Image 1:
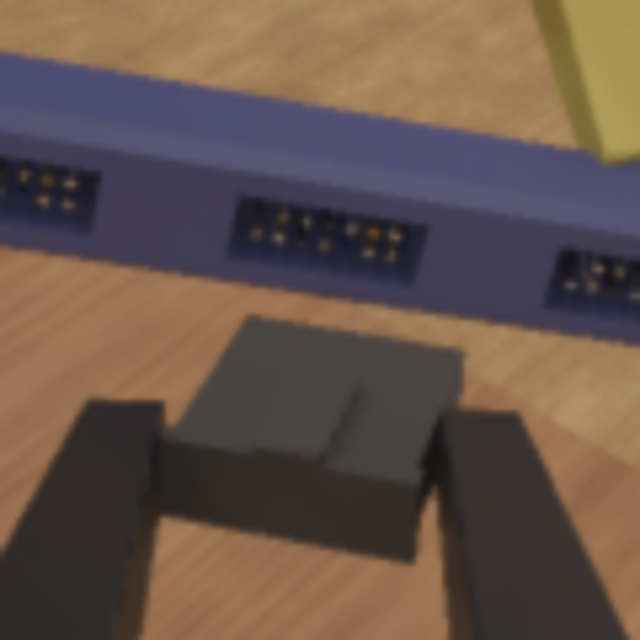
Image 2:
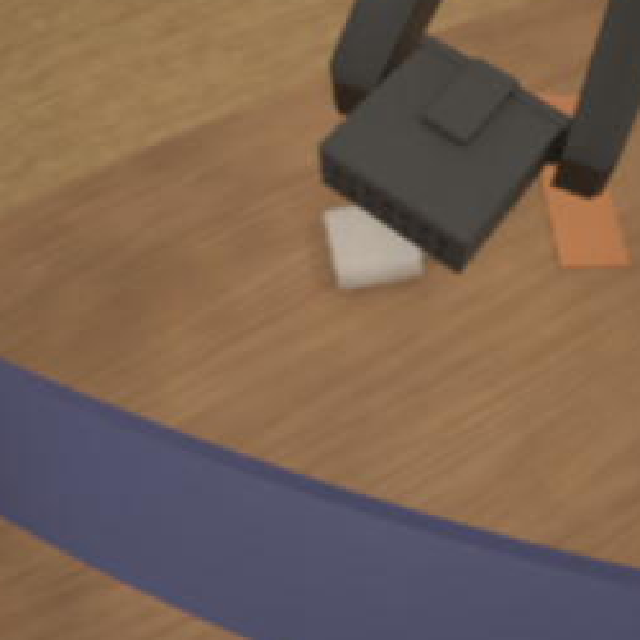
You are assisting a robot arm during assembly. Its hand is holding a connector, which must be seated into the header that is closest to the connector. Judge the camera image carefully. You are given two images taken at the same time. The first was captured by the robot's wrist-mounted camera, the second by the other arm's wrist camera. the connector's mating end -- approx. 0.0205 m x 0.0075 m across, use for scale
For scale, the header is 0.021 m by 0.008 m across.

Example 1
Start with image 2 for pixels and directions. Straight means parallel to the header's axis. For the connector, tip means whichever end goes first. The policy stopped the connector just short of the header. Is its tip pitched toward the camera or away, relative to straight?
Its tip is pitched away from the camera.
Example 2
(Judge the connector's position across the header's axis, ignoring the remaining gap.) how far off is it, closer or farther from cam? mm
closer, 4.1 mm
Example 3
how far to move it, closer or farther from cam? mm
farther, 4.1 mm
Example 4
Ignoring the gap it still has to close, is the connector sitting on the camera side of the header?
Yes
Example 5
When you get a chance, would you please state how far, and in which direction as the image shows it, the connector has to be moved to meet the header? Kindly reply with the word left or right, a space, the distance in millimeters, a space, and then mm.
right 1.6 mm
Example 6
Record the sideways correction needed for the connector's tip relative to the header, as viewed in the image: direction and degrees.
Right, 18.1°
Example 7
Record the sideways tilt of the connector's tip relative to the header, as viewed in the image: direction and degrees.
Left, 18.1°
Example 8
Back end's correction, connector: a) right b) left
b
